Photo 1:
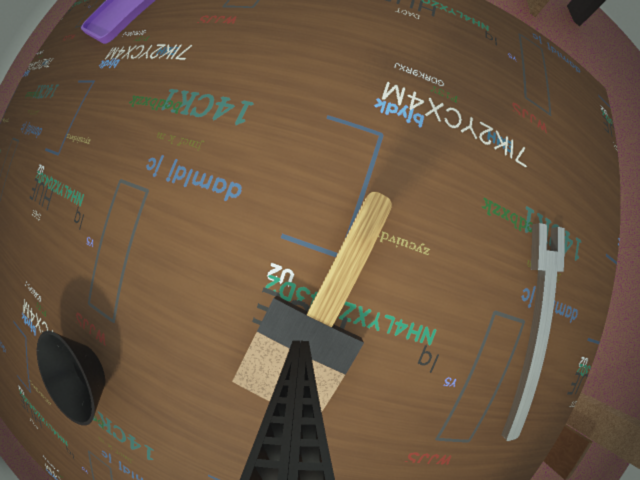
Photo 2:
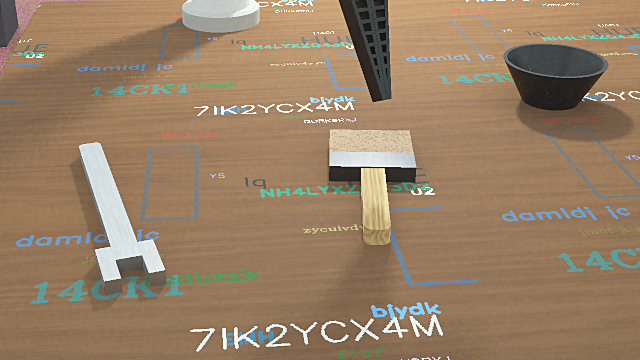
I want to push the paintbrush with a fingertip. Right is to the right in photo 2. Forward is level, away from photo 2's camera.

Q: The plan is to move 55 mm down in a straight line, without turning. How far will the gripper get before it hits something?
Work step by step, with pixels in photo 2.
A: Path of the gripper's tip: (382, 100) to (378, 167)
Height above the table: 65 mm to 9 mm
After 49 mm, a finger hits the paintbrush at (371, 160).
Answer: About 49 mm
